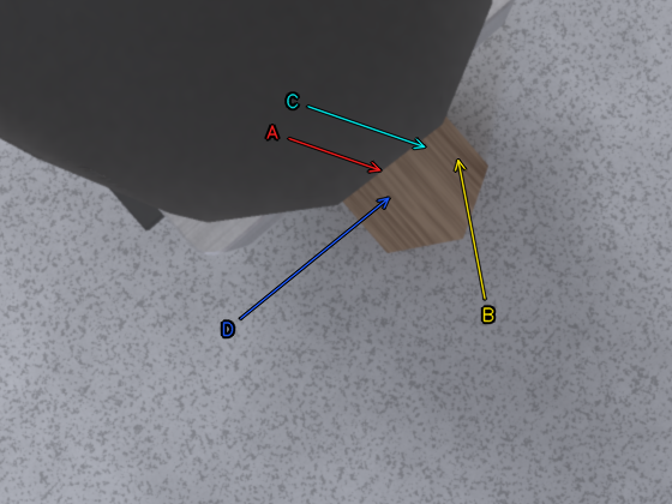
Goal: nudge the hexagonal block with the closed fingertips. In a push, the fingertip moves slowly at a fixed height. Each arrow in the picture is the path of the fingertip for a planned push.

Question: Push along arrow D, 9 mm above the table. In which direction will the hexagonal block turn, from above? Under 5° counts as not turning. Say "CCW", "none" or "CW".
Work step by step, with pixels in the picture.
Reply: The push goes from (240, 318) to (388, 198).
In the picture, it goes mostly right.
The center of mass is at (412, 180).
The push's line passes through the center of mass.
Pushing right, through the center of mass, slides it with almost no turn.
Answer: none
